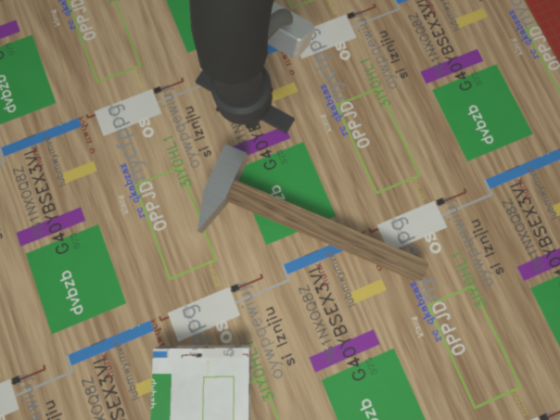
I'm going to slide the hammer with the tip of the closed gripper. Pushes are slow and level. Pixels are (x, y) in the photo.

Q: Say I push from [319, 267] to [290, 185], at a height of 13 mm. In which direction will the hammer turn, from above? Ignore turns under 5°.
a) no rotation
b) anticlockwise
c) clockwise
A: b
